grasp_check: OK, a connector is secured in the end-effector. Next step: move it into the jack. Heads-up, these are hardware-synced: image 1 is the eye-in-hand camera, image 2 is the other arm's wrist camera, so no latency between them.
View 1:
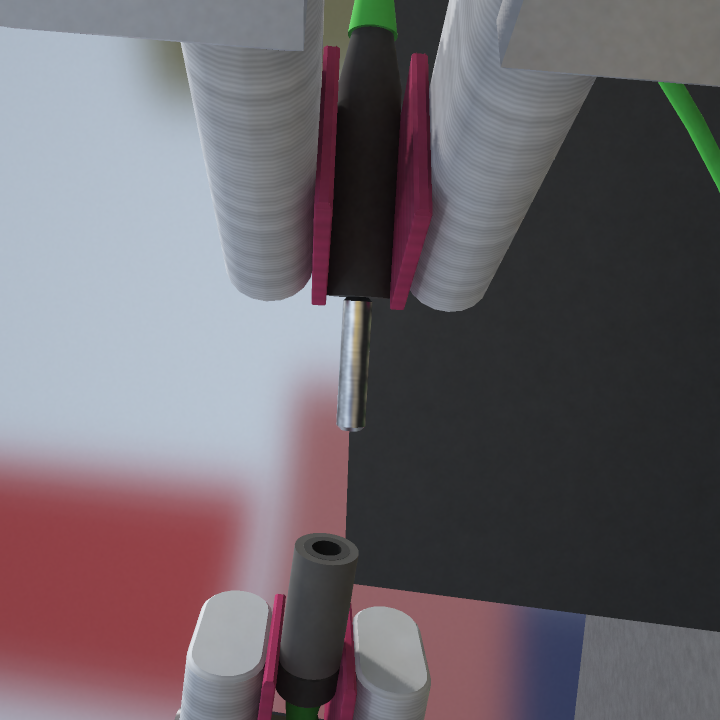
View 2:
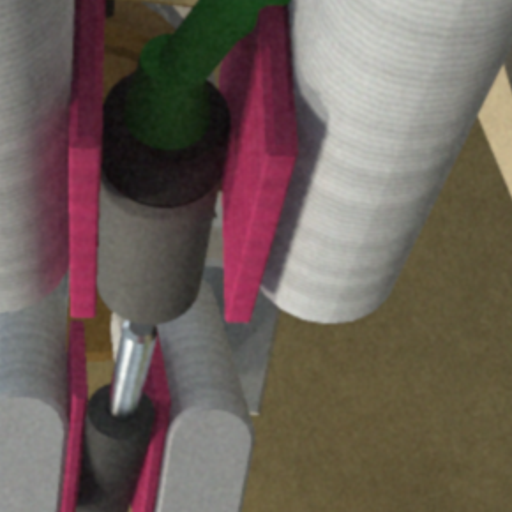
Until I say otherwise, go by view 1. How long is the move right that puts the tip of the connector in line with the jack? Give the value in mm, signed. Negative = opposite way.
-0.8
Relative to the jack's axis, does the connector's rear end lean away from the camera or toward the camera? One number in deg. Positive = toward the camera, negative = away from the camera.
-8
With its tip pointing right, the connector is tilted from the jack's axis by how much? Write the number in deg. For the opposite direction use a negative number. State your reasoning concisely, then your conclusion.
Tip at (350, 429)
50 mm back along its center line: (371, 52)
If it were straight, that would be at (411, 38)
The difference has a component of 38.5 px left
At about 7.93 px/mm, that's 38.5 / 7.93 = 4.9 mm
Its rear end leans asin(4.9 / 50) = 6° that way, so its tip points right
Final answer: +6
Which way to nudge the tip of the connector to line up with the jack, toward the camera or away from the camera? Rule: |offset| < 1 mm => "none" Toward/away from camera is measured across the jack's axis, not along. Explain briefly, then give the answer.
View 1: tip at (350, 429), jack at (326, 548)
View 2: tip at (140, 326), jack at (148, 278)
Let g be the gap along the axis, d the offset away from view 1's camera, and s the offset to the right in view 1
s ≈ 0.8 mm
In view 1 it looks 15.8 mm out along the axis: 0.89 g + 0.46 d = 15.8
In view 2 it looks 5.4 mm out along the axis: 0.51 g + 0.85 d - 0.14 s = 5.4
Solving: g = 20.9 mm, d = -6.0 mm
Final answer: Away
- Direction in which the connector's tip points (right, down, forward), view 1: [-0.06, 1.00, 0.06]
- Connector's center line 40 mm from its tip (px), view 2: (102, 493)
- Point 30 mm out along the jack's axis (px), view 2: (134, 409)
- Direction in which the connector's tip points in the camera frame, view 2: [0.15, -0.54, -0.83]
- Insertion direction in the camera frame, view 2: [0.06, -0.42, -0.90]
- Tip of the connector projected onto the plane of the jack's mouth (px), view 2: (151, 222)
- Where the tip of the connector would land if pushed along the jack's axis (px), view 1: (328, 569)
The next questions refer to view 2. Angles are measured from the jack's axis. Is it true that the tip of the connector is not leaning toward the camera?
Yes
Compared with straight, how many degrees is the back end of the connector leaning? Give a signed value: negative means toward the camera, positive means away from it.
-9°
